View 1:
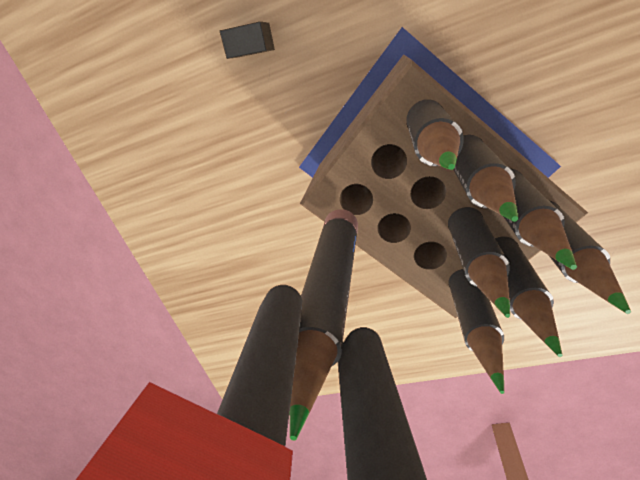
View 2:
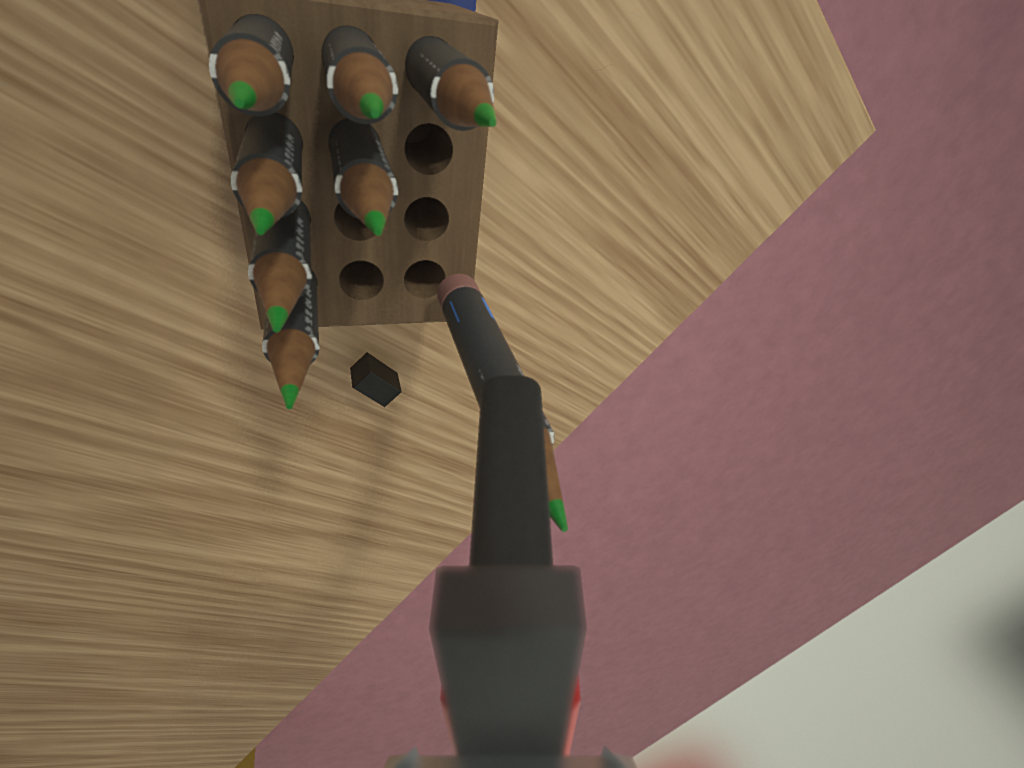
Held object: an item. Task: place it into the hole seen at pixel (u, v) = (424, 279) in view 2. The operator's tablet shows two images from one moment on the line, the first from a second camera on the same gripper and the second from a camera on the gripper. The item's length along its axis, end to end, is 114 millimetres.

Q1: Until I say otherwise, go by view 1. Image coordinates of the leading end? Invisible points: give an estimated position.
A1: [341, 224]
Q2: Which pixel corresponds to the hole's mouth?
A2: [356, 199]
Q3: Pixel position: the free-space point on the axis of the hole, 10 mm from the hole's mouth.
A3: [355, 207]
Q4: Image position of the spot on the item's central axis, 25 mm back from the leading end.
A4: [335, 248]
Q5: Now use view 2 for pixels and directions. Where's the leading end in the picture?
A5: [457, 291]
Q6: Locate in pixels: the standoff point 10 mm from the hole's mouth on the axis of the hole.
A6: [429, 291]
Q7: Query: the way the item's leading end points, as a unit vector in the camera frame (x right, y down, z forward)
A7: [-0.29, -0.61, 0.74]
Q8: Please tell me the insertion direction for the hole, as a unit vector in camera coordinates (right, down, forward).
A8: [-0.29, -0.61, 0.74]
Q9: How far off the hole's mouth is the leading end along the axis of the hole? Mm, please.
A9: 10.9 mm
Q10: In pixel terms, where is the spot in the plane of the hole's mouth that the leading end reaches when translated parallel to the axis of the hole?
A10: [451, 278]
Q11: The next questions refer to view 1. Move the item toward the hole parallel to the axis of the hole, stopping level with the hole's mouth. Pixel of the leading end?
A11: [343, 215]
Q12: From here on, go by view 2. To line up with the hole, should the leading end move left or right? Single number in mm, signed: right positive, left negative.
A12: -9.8
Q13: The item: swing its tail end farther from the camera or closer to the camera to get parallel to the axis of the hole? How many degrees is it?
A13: 0°
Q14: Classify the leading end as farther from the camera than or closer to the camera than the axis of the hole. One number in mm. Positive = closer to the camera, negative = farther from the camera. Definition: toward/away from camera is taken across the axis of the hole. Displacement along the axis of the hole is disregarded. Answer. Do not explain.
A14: -3.9
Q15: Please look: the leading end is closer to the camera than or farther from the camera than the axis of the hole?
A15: Farther
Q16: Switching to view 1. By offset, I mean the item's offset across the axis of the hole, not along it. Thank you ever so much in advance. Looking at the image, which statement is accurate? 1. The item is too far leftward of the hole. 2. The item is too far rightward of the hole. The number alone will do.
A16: 1
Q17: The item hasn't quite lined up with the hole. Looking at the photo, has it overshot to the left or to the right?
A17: It has overshot to the left.
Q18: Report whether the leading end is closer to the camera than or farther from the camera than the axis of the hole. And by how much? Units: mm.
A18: 9.4 mm farther
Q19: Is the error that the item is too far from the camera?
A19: Yes
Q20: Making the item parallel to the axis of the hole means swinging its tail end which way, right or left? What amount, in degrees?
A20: 0°
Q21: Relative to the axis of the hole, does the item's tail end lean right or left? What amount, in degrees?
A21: 0°
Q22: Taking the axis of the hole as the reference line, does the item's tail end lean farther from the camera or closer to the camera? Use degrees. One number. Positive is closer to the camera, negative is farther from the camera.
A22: 0
